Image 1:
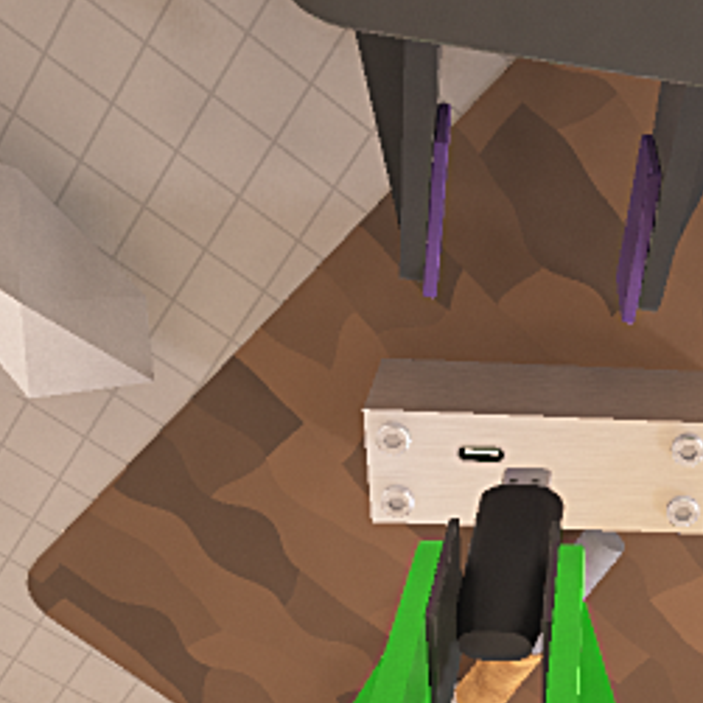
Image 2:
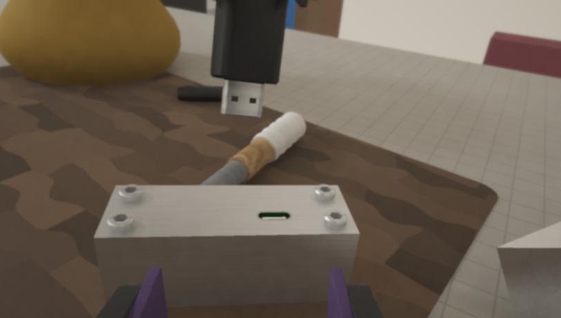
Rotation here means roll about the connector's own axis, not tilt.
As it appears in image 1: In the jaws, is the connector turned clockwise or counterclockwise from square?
counterclockwise
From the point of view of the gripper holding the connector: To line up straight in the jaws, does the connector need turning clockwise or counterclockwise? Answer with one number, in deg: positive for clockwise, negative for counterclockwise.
6
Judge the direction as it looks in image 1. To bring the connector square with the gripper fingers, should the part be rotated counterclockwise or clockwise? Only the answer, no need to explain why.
clockwise
